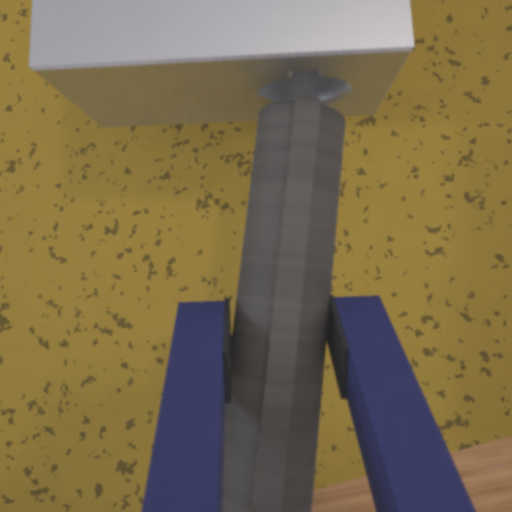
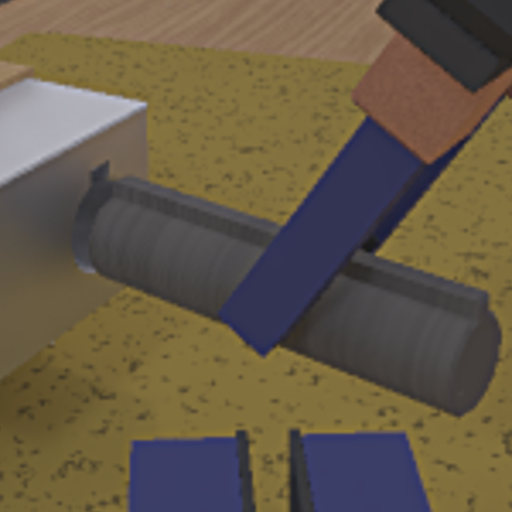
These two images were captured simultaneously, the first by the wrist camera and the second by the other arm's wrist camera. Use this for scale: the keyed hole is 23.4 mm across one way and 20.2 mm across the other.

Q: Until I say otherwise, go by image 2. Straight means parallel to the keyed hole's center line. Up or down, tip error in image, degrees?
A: Up 4°
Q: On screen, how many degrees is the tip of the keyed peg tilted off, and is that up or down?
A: 4°, up
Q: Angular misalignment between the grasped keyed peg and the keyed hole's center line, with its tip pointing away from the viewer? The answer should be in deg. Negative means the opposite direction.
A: 8
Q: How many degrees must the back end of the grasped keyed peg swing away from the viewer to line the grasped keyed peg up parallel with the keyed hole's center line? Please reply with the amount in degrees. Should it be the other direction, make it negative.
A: 8
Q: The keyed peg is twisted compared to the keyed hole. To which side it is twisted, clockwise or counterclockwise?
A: Clockwise
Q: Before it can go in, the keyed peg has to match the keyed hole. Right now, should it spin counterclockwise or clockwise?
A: counterclockwise
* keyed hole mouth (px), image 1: [303, 93]
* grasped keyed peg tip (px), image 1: [302, 114]
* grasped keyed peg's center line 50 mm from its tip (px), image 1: [278, 338]
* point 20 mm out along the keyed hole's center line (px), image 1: [308, 179]
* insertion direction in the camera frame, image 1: [-0.03, -0.98, 0.20]
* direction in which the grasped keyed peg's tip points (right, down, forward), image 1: [0.12, -0.97, 0.20]
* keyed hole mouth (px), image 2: [101, 224]
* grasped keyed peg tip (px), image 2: [117, 233]
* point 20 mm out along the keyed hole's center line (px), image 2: [178, 245]
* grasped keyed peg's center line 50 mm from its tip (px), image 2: [305, 302]
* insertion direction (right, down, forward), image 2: [-0.87, -0.19, 0.46]
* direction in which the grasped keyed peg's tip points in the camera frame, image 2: [-0.78, -0.22, 0.58]
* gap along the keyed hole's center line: 5 mm
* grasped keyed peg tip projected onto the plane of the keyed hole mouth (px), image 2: [100, 228]
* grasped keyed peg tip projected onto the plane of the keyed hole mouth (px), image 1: [301, 95]
